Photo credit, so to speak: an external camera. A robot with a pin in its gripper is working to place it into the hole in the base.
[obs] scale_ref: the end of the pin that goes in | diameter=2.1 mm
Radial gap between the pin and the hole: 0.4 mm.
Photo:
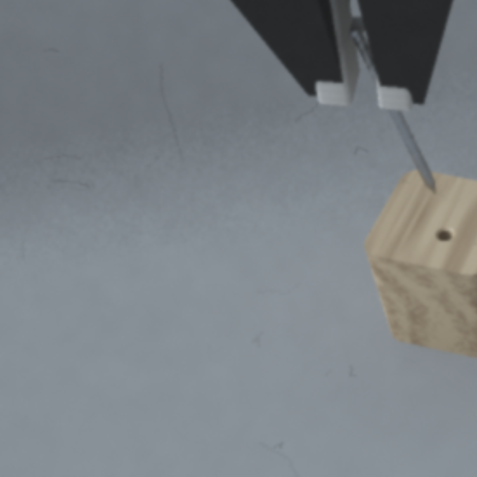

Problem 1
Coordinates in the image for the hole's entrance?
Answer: (445, 234)
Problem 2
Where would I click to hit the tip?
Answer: (435, 194)
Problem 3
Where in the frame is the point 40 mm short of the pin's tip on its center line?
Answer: (354, 28)
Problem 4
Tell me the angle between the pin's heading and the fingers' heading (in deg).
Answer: 17.6°
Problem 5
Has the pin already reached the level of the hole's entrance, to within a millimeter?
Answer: no
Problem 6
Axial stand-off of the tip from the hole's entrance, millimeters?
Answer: 9 mm
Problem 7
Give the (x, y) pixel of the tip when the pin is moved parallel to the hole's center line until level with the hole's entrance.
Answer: (443, 226)
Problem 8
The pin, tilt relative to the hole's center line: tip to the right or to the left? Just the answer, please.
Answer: right
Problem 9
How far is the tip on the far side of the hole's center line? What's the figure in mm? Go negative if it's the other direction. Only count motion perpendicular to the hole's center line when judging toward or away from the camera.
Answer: 2
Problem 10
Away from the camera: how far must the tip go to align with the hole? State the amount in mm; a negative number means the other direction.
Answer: -2
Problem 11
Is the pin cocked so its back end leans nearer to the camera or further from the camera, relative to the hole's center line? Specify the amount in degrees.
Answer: further, 5.6°
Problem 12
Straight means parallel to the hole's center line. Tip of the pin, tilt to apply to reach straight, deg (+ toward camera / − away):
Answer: -5.6°
